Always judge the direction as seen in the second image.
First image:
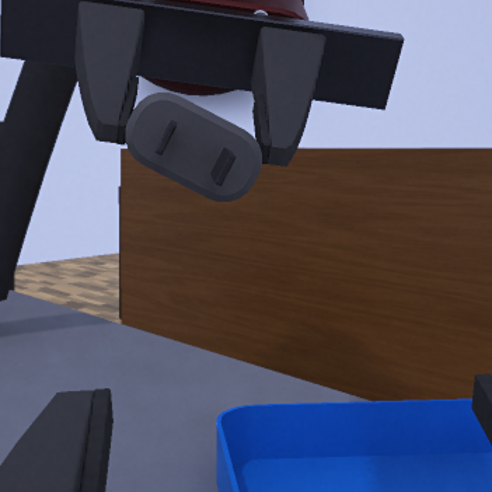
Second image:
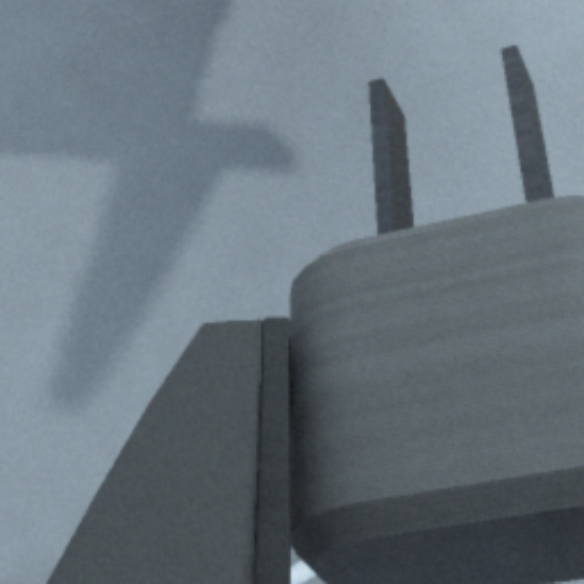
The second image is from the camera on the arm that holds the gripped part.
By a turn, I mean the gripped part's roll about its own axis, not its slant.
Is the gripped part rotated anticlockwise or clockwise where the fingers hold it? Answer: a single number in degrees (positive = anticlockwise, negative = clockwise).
19

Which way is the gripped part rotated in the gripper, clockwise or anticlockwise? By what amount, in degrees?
anticlockwise, 19 deg
